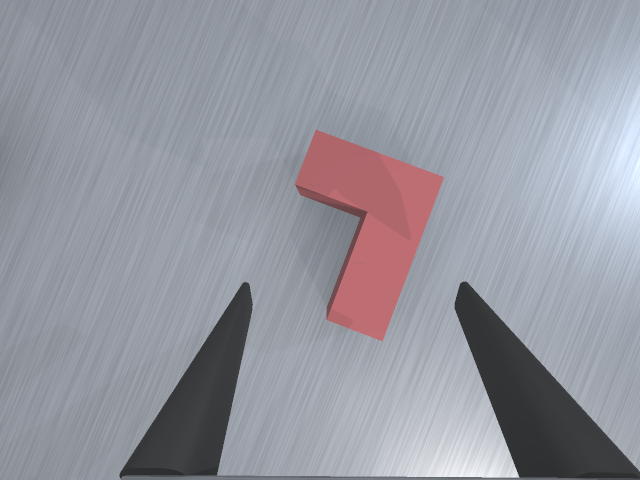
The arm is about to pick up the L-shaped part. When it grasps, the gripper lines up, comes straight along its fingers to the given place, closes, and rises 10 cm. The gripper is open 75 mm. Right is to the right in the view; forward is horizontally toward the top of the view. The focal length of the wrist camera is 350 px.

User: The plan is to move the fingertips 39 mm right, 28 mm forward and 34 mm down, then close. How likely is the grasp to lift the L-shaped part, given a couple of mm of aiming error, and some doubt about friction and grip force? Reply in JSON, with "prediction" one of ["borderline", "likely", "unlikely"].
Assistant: {"prediction": "borderline"}

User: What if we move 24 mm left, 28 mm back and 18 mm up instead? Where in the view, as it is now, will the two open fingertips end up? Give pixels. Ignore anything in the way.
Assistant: [164, 390] and [403, 390]

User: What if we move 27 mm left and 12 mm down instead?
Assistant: [191, 290] and [378, 290]

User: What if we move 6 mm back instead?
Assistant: [251, 309] and [457, 309]
